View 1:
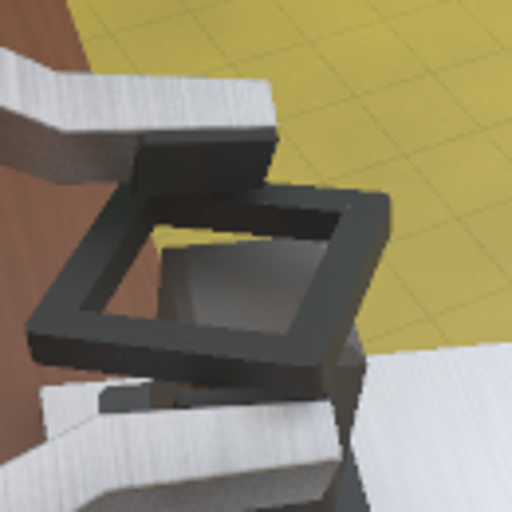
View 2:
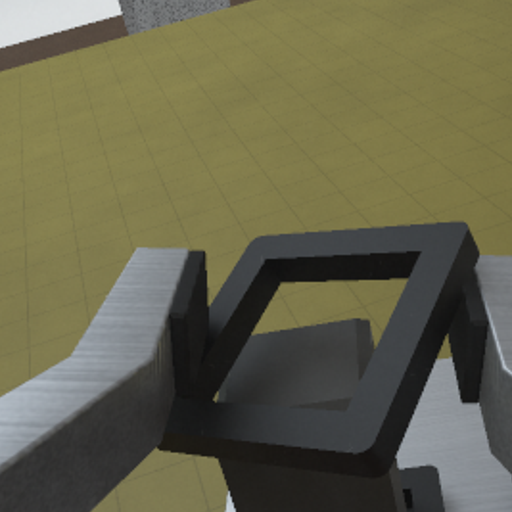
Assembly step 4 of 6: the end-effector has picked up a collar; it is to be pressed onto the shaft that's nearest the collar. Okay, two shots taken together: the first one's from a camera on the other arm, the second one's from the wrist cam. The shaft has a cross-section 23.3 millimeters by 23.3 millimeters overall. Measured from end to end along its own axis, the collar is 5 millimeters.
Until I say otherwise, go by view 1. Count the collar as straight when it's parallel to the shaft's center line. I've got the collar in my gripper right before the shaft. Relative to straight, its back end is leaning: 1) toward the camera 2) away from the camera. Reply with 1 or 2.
2
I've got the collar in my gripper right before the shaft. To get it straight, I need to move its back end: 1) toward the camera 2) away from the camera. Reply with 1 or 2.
1
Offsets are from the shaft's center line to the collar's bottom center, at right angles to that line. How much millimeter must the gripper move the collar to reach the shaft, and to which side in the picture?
5.8 mm to the right
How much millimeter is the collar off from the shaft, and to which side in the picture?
5.8 mm to the left
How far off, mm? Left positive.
5.8 mm
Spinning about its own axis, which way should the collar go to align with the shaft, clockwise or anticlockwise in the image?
It should go anticlockwise.
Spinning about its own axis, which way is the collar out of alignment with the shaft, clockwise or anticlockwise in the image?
It's out clockwise.
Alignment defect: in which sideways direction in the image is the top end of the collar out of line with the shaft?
Left
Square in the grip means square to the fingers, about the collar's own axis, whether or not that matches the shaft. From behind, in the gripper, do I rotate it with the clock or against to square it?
against
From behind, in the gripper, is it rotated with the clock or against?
with
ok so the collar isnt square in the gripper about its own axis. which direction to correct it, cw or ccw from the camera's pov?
ccw
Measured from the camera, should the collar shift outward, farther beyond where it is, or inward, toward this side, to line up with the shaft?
Outward
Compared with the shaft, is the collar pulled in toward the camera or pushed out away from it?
Pulled in
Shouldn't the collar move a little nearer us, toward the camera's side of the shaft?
No
